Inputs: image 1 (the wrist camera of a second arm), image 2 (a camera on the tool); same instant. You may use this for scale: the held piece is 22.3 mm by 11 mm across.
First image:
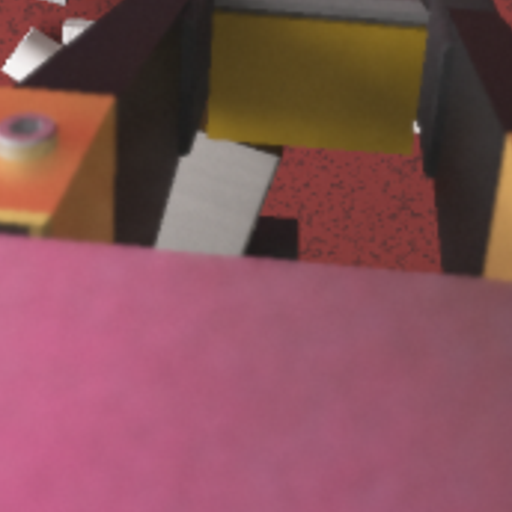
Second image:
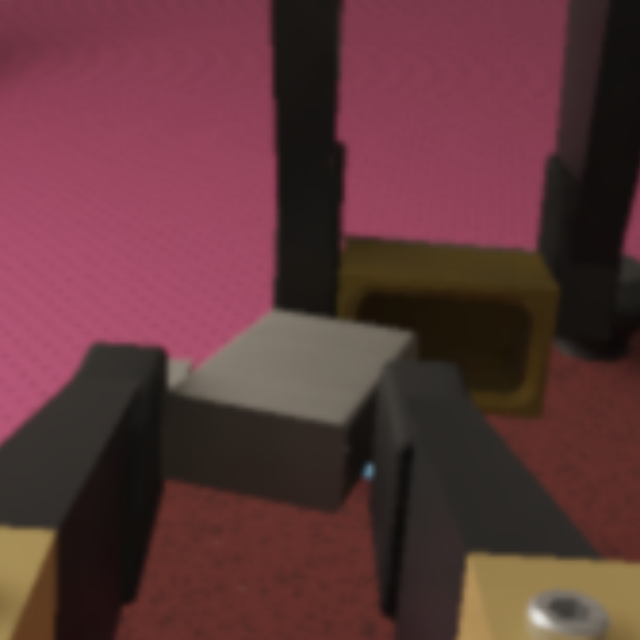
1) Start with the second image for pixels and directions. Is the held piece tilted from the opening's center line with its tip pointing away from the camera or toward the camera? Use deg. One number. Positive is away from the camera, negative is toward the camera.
3
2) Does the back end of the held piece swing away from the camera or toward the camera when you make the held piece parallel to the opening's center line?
away
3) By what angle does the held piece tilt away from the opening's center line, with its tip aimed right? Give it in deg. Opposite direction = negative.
15
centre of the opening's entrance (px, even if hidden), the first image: [310, 116]
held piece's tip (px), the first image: [220, 121]
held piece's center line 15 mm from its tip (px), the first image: [193, 196]
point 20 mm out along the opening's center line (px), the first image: [301, 222]
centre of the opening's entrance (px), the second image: [442, 347]
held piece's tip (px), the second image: [339, 357]
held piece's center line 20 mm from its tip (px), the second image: [295, 404]
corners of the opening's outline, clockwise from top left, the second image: [358, 293], [536, 308], [524, 399], [350, 385]
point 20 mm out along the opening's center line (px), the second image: [452, 399]
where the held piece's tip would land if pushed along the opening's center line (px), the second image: [340, 350]
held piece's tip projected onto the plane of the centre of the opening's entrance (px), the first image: [221, 104]
